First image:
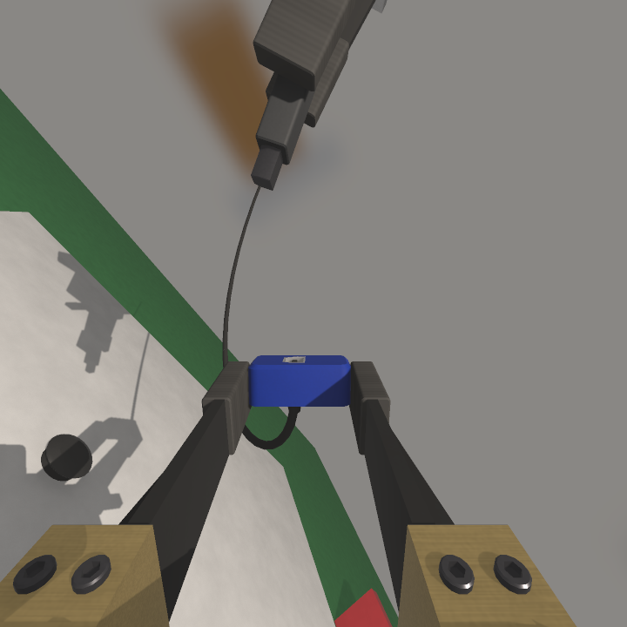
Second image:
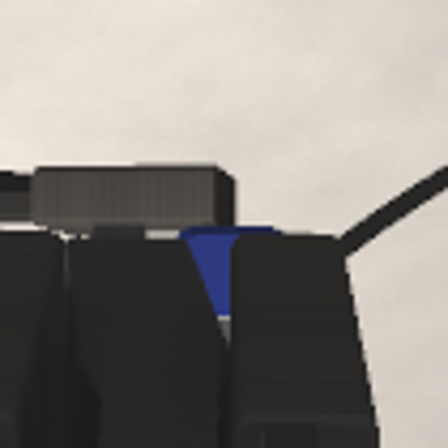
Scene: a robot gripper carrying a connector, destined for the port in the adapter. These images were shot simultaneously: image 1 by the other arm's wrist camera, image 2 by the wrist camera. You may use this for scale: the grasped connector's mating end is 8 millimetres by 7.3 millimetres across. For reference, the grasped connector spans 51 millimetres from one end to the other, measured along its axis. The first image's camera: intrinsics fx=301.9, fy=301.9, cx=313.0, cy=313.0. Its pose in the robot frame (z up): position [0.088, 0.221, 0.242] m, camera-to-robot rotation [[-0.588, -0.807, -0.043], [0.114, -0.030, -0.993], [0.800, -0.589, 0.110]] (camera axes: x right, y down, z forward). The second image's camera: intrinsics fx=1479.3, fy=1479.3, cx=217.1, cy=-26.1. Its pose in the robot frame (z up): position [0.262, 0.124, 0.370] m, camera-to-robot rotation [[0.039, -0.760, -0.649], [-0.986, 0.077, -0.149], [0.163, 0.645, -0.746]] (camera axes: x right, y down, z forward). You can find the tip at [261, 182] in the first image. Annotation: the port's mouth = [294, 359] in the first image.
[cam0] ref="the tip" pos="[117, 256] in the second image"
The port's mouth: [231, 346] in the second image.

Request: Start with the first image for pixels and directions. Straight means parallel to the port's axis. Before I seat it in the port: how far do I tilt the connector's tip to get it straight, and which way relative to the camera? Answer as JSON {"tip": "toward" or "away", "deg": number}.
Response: {"tip": "away", "deg": 5}
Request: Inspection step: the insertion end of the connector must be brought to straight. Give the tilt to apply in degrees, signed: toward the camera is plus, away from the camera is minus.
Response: -5°
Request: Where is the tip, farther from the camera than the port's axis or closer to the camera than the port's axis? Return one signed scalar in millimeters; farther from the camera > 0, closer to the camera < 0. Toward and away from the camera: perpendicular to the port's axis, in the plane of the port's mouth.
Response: -12
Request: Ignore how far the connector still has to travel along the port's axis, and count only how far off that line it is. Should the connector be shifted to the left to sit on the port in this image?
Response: No
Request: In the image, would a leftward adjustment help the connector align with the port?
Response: No
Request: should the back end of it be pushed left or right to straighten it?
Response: left
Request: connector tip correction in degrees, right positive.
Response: 20
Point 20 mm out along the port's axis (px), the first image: [293, 312]
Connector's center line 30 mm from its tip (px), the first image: [289, 106]
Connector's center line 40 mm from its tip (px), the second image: [146, 393]
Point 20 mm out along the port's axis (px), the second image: [232, 348]
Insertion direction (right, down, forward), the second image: [0.00, 0.23, 0.97]
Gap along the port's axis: 68 mm
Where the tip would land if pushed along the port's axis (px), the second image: [144, 276]
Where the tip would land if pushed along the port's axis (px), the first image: [264, 368]
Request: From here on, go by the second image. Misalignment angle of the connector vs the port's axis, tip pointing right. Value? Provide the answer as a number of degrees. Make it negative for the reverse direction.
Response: -7
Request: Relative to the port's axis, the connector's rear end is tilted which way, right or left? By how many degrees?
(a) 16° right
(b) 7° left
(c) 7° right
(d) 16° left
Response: c
